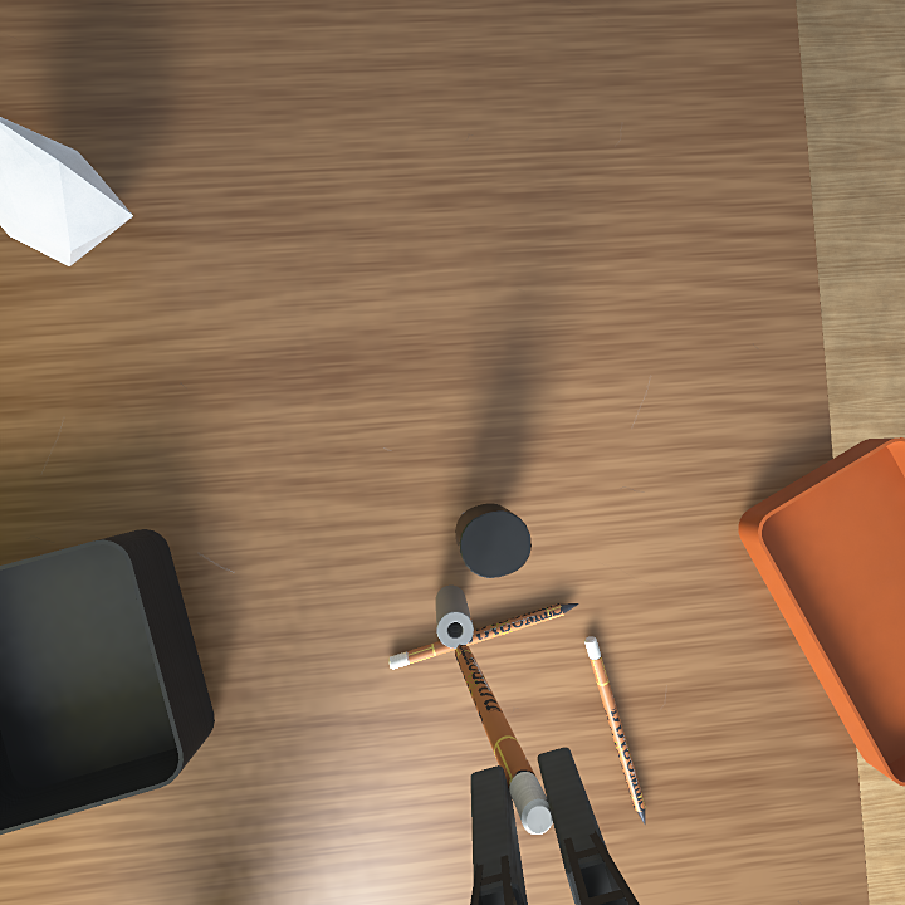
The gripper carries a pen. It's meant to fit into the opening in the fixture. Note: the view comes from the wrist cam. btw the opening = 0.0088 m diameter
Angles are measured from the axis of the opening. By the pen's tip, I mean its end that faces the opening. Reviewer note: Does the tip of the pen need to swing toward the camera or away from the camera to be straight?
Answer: The tip needs to swing 4° toward the camera.

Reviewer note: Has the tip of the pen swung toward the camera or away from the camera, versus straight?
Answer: The tip has swung 4° away from the camera.

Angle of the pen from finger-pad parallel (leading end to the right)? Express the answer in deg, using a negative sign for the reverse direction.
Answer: -9

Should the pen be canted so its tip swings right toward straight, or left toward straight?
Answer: Right

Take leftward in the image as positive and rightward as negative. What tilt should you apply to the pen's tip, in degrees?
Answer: -5°
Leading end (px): [459, 645]
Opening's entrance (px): [455, 630]
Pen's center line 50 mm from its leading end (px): [476, 682]
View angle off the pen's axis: 19°
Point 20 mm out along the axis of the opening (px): [457, 644]
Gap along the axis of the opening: 21 mm
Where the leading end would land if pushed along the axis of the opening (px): [456, 629]
